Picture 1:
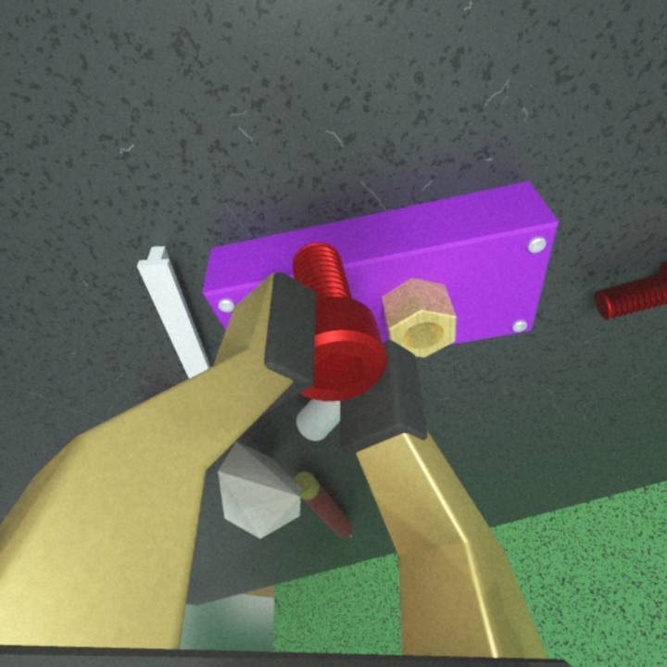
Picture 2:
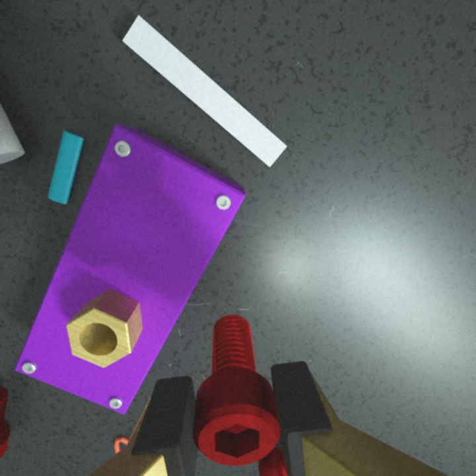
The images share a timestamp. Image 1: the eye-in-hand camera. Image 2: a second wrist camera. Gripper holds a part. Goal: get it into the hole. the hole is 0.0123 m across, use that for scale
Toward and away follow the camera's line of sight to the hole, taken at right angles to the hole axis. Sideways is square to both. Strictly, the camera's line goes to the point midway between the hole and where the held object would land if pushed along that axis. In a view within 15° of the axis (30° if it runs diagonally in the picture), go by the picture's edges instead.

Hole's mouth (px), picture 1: (423, 336)
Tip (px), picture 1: (316, 262)
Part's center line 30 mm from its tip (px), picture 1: (333, 353)
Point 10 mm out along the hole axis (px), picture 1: (430, 363)
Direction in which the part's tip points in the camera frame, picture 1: [-0.13, -0.67, 0.73]
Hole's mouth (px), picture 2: (98, 339)
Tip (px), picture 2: (231, 328)
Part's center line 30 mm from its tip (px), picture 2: (235, 418)
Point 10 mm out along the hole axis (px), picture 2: (83, 360)
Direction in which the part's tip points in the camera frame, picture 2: [-0.04, -0.37, 0.93]
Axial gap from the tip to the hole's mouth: 0.8 mm
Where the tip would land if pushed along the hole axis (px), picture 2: (231, 327)
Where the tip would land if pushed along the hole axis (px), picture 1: (316, 260)
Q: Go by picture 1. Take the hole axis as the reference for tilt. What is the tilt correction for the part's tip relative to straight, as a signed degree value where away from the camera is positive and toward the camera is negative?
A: -5°
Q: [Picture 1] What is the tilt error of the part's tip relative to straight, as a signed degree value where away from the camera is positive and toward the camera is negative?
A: +5°
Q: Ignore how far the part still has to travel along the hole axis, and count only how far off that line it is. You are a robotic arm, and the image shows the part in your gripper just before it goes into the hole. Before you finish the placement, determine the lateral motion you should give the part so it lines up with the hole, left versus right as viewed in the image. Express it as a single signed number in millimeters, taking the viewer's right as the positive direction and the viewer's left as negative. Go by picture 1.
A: +23.7 mm
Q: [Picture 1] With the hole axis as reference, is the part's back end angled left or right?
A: Right
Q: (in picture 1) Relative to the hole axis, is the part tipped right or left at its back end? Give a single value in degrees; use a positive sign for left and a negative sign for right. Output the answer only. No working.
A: -5
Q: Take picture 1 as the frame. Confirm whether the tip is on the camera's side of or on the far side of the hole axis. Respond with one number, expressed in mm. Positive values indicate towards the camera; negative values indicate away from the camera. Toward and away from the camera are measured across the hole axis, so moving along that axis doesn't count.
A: 36.1
